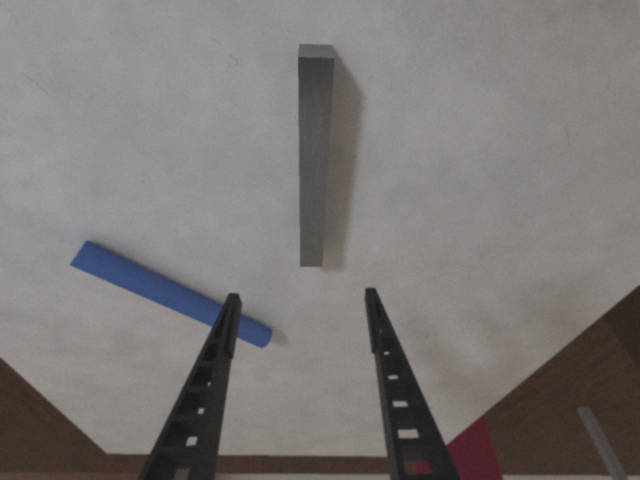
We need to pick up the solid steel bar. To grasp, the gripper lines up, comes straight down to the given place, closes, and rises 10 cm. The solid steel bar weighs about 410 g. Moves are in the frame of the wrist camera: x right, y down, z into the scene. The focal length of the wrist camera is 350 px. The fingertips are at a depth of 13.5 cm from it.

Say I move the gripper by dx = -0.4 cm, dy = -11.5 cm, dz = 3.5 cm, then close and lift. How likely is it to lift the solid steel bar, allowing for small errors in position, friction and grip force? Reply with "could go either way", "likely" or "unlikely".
could go either way

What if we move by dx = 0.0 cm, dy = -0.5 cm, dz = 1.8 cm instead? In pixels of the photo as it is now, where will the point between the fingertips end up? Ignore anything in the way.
(304, 278)

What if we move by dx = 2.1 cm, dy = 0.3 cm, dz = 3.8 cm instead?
(348, 288)

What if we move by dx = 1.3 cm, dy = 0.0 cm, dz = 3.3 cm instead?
(332, 284)

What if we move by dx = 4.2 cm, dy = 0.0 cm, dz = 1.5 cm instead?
(402, 290)
